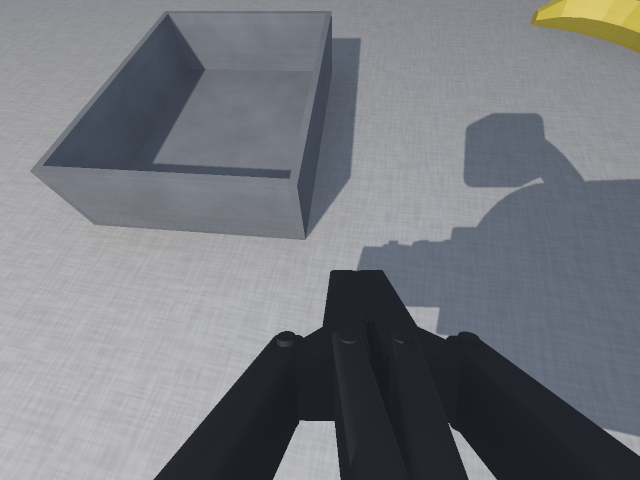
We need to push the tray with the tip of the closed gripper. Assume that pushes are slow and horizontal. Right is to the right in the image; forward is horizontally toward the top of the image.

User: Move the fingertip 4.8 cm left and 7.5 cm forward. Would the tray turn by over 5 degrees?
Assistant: No.

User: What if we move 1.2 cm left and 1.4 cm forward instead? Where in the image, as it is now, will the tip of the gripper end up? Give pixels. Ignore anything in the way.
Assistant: (328, 261)
